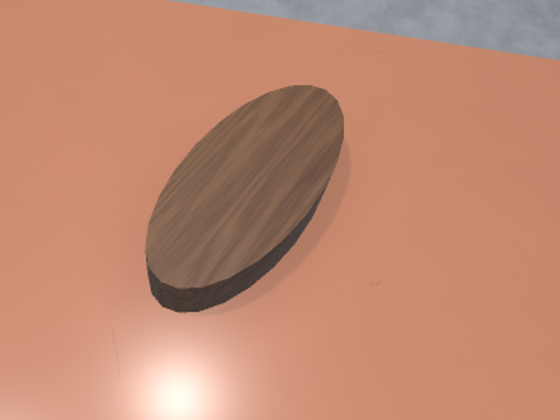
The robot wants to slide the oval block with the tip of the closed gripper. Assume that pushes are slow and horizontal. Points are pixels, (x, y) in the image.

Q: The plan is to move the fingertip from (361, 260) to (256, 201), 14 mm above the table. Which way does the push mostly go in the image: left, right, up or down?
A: left

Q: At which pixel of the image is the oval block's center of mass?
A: (246, 195)

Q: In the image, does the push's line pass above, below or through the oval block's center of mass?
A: Through it

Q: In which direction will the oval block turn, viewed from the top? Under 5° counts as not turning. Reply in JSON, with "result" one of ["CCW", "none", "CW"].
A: {"result": "none"}
